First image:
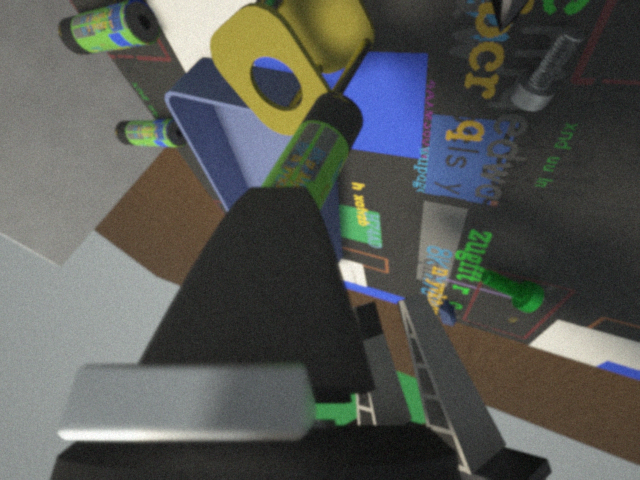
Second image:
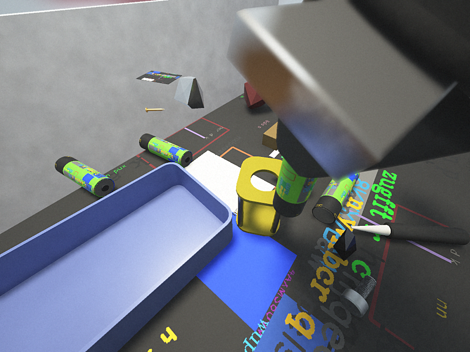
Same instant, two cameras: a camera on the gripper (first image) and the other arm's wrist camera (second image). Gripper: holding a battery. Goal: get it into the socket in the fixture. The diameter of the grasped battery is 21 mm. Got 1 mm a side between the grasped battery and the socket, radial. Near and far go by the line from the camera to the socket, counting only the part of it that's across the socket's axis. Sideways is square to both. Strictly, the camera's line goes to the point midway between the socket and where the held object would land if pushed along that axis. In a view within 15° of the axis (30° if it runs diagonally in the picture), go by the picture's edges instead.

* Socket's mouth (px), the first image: (276, 86)
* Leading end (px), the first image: (338, 115)
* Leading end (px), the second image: (287, 204)
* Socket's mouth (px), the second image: (265, 179)
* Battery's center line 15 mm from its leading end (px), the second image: (292, 191)
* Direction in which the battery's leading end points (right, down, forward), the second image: [0.00, 0.68, 0.73]
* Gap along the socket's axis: 0.2 mm
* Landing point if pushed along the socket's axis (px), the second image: (287, 204)
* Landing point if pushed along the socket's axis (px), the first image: (338, 115)

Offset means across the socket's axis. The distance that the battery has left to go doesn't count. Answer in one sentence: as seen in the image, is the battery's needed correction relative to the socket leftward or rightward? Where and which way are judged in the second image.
Its needed correction is leftward.

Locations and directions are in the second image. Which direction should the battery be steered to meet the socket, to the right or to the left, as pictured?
It should be steered to the left.

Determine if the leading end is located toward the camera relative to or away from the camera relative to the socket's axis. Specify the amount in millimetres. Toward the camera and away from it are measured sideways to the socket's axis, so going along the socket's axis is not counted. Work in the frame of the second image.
Toward, 18.2 mm

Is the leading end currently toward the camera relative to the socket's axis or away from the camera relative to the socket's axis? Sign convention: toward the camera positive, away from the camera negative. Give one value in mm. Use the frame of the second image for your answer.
18.2
